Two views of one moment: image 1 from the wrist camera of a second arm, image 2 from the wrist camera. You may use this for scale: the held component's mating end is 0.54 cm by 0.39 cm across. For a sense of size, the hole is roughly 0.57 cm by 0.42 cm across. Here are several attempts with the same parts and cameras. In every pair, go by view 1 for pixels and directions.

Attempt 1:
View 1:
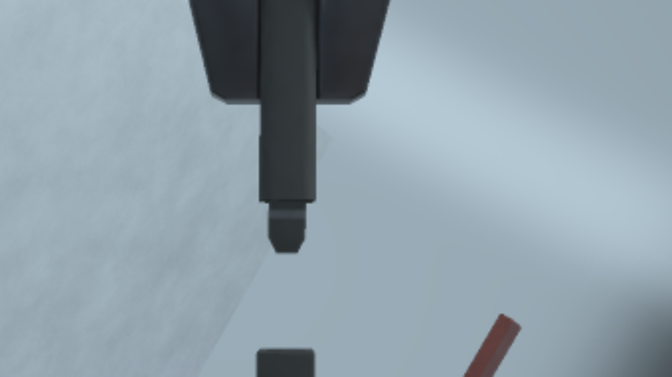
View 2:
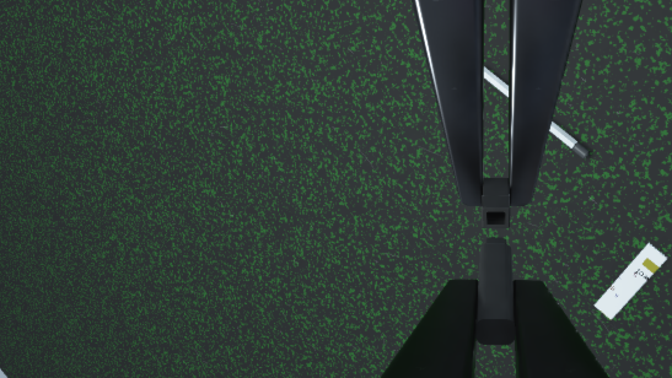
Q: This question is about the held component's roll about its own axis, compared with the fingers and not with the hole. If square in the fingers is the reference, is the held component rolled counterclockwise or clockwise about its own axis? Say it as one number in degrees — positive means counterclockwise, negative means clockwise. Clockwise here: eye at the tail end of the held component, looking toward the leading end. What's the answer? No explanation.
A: 0

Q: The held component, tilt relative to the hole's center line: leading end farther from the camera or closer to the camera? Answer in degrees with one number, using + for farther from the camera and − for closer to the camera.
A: 0

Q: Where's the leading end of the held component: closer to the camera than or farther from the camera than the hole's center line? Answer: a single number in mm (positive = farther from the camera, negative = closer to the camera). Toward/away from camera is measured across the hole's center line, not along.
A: 0.0

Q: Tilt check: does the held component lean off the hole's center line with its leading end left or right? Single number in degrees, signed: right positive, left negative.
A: 0

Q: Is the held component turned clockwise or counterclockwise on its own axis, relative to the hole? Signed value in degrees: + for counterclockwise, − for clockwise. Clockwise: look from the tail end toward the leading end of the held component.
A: 0

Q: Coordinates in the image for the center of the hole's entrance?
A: [285, 349]

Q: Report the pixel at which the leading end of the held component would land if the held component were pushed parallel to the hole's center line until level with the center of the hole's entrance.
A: [285, 349]

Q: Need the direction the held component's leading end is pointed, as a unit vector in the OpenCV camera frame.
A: [-0.01, 1.00, -0.03]

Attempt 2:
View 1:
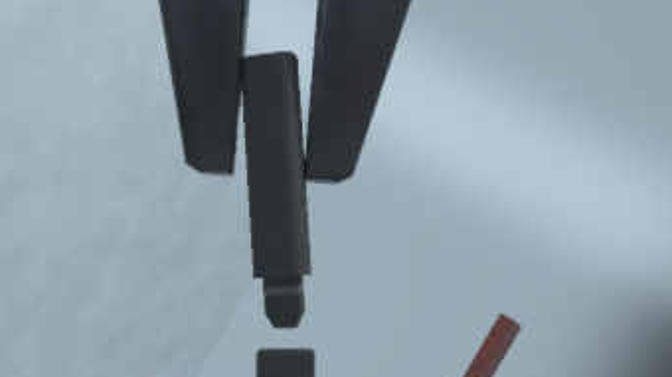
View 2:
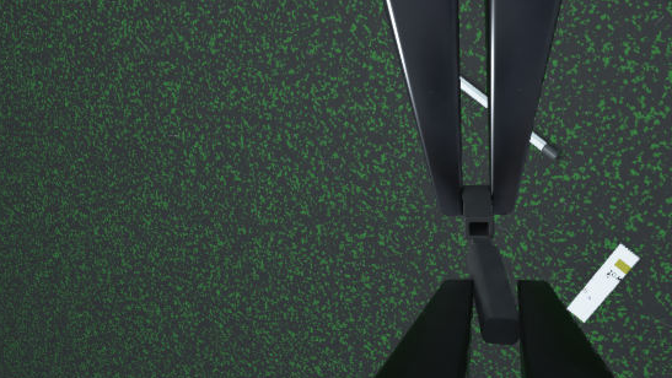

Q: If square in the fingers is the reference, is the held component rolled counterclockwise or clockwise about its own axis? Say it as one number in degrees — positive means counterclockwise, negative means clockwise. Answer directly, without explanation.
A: -12

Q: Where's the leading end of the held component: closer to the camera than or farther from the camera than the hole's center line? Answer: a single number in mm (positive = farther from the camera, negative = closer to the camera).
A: 2.3

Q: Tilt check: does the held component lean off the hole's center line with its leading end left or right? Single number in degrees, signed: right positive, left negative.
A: 4

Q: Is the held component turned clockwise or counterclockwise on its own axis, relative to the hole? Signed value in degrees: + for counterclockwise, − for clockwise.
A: -12

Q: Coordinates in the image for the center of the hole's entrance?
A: [285, 349]

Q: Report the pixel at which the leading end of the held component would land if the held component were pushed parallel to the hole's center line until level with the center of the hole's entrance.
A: [285, 348]

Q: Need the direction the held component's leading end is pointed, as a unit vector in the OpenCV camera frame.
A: [0.06, 1.00, -0.03]

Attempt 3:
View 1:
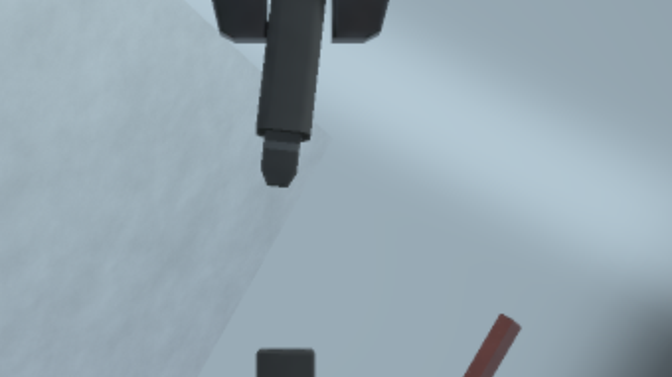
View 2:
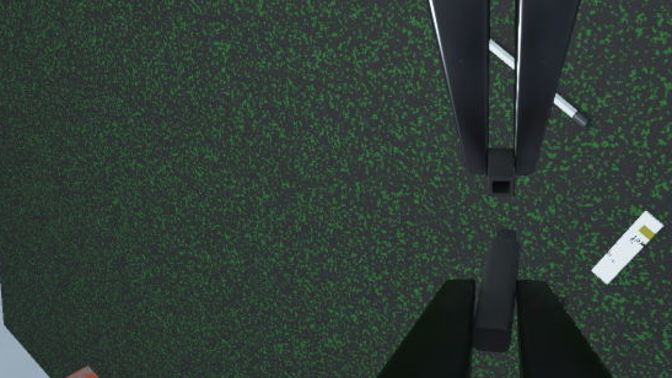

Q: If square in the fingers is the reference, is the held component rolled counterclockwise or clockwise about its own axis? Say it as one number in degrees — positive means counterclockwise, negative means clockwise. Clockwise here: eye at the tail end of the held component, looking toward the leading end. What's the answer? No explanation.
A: 0

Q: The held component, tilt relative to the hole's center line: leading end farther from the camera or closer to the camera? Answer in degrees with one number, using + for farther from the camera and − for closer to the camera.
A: -4

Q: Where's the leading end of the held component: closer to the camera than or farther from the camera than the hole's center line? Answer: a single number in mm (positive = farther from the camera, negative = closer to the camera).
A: 1.8

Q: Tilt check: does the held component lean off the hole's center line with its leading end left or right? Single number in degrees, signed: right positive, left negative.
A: -6

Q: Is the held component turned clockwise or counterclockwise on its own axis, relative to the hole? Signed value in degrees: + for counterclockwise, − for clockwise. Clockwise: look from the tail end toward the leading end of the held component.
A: 1

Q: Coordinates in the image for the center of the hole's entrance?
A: [285, 349]

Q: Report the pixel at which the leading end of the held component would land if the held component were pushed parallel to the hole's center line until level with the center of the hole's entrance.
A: [275, 348]

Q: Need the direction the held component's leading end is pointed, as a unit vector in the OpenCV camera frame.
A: [-0.12, 0.99, -0.09]

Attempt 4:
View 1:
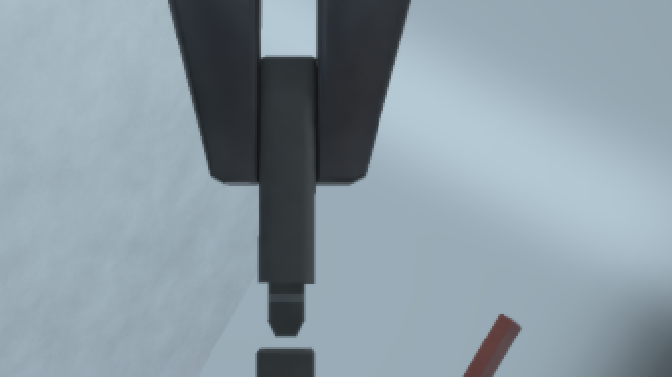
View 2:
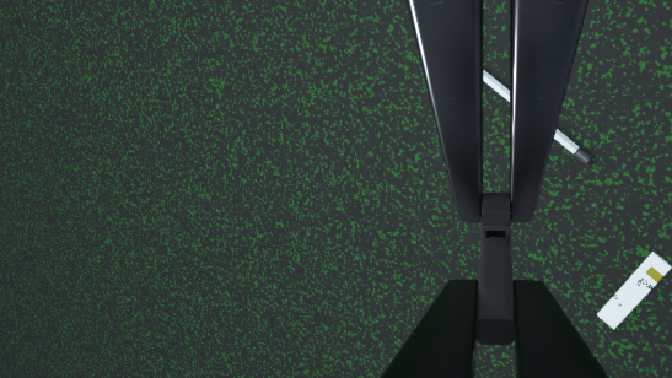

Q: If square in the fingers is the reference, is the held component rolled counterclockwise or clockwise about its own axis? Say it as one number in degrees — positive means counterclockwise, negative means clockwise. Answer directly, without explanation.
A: 0

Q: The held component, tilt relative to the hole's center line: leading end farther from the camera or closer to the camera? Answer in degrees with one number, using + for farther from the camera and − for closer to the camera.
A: 0

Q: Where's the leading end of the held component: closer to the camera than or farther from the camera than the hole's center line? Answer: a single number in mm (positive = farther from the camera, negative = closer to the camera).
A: 0.0

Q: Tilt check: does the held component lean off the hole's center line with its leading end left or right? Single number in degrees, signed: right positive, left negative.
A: 0

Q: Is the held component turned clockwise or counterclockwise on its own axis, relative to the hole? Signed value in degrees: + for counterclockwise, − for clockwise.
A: 0

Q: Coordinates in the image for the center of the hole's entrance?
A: [285, 349]

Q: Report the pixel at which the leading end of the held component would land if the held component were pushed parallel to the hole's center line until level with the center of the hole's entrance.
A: [285, 349]

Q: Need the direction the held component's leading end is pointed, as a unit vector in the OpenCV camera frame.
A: [-0.01, 1.00, -0.03]

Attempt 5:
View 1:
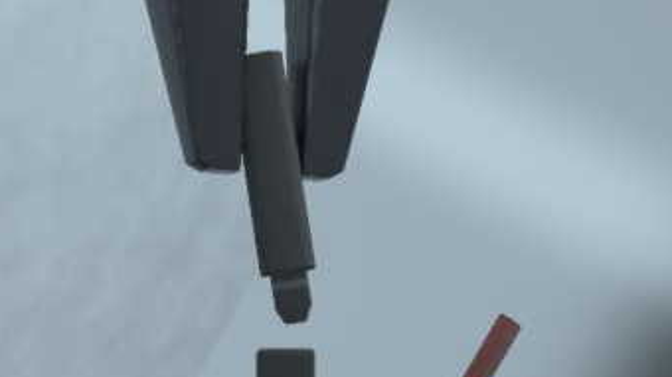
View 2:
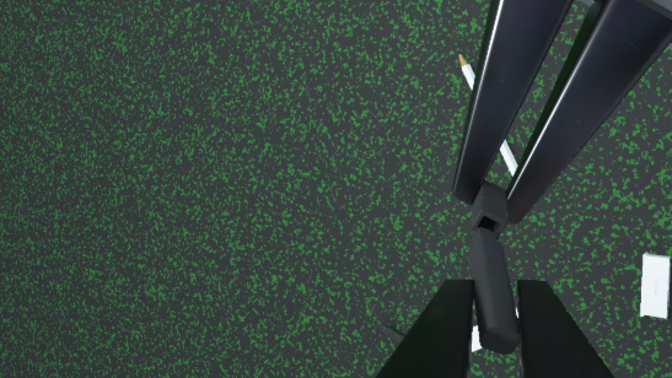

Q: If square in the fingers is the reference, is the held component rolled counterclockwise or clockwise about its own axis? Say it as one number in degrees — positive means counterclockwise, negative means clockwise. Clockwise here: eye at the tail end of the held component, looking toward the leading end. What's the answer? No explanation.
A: -28

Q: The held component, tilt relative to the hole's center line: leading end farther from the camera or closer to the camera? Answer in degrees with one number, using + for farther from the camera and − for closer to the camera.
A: -5

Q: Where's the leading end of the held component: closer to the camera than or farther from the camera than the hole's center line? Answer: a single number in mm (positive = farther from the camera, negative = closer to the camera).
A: 0.7

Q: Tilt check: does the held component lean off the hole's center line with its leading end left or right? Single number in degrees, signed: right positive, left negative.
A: 9

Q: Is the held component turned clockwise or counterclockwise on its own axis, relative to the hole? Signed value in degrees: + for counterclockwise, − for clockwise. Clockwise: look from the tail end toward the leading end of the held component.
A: 0

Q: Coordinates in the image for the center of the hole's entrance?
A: [285, 349]

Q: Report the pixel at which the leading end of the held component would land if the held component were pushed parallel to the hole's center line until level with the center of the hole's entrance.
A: [295, 349]

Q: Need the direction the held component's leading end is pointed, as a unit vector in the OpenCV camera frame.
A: [0.15, 0.98, -0.13]

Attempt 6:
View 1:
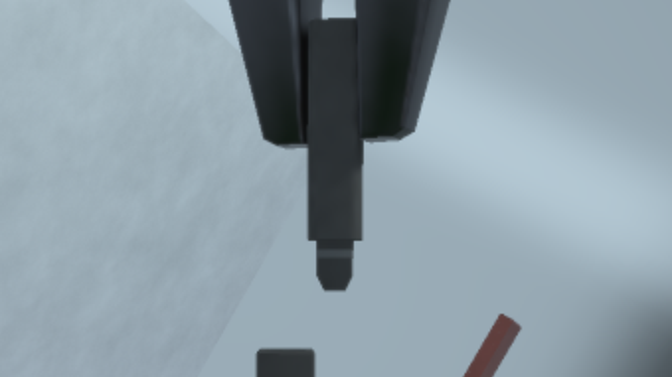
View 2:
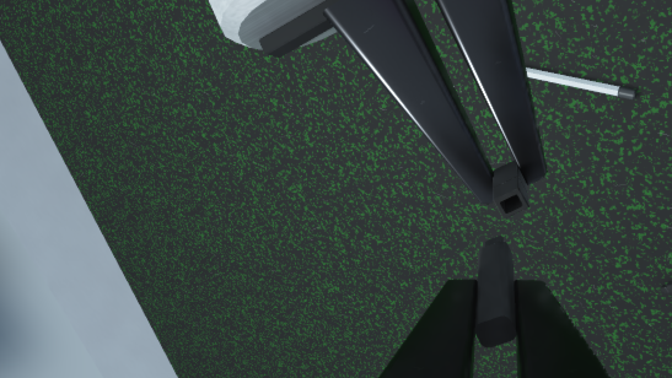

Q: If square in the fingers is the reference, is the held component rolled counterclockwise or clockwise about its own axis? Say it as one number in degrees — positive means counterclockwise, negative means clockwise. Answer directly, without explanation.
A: 23

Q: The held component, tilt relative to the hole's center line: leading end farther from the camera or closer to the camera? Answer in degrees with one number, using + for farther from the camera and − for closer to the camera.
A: 0

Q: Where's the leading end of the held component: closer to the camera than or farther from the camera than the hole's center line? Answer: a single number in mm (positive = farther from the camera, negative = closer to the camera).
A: 4.4

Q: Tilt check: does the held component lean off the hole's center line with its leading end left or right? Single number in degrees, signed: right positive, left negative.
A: 0

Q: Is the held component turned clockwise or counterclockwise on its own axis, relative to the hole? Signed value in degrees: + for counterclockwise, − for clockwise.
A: -5

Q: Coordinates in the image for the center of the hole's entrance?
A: [285, 349]

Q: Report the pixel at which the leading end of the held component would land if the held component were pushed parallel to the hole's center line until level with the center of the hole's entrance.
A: [334, 348]

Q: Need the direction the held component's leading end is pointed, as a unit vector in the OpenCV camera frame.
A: [-0.01, 1.00, -0.03]
